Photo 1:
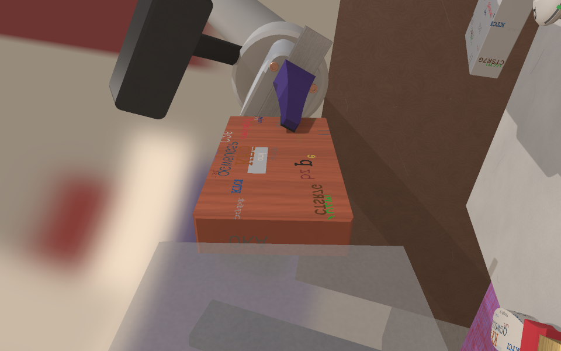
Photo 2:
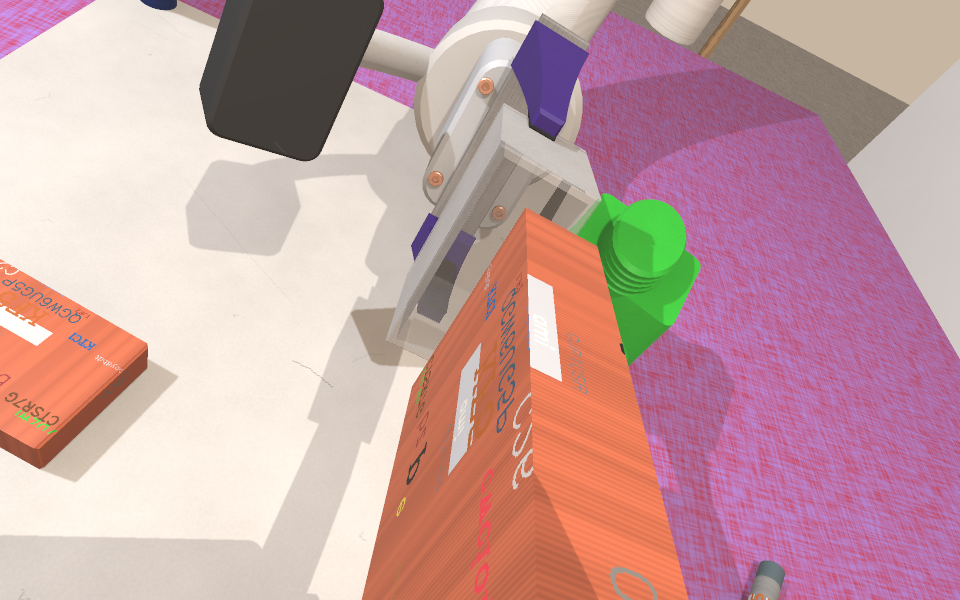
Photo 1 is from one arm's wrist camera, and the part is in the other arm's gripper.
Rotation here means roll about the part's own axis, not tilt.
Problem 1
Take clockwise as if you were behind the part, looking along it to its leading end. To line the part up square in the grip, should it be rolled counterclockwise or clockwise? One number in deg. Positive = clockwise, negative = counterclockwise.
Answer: -28
